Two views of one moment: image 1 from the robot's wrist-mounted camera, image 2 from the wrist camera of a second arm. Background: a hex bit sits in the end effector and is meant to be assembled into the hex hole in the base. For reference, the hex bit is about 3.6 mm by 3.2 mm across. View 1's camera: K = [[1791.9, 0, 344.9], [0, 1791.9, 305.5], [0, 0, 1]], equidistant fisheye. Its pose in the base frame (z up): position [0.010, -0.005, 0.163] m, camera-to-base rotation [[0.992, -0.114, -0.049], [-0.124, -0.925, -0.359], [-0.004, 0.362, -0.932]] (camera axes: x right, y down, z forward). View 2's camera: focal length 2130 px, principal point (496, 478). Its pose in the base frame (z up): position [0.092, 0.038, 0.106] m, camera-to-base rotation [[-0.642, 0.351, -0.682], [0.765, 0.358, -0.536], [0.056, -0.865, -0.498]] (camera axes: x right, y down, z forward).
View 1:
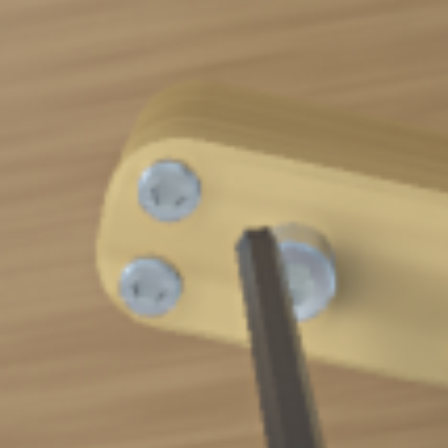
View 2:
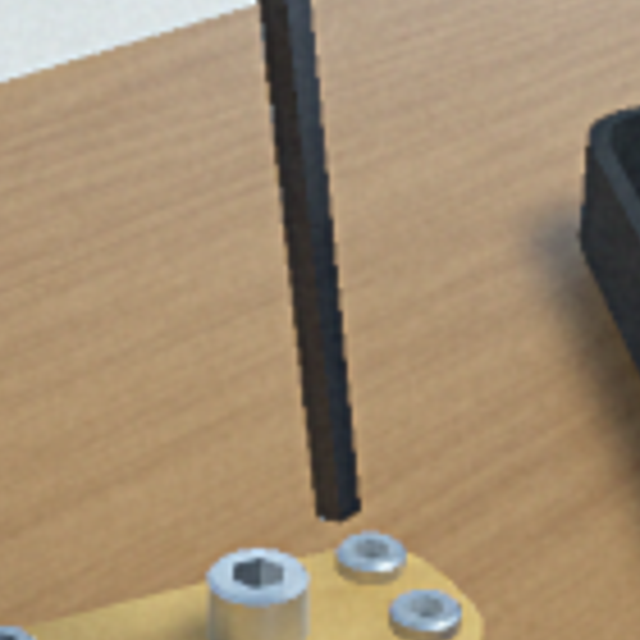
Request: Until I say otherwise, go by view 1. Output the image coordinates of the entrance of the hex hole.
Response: (291, 284)

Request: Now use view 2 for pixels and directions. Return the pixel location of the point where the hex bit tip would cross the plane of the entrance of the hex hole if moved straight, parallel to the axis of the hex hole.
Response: (335, 597)

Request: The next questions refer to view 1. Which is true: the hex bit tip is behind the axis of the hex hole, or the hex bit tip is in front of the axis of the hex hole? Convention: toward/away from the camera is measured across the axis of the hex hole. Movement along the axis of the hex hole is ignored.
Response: in front

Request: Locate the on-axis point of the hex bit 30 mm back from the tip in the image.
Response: (288, 406)

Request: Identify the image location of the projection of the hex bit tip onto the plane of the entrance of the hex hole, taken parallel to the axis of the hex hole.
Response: (261, 215)

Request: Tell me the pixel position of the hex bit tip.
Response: (257, 244)

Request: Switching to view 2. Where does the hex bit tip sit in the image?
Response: (337, 511)

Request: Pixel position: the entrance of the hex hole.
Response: (257, 573)

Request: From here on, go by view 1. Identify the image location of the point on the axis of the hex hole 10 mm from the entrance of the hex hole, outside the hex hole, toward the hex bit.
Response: (287, 327)

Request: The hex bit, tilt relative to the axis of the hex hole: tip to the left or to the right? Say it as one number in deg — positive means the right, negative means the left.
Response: -7

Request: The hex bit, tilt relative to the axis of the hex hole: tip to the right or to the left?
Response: left

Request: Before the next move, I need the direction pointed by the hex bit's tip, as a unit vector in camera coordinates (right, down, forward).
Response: [-0.11, -0.38, 0.92]
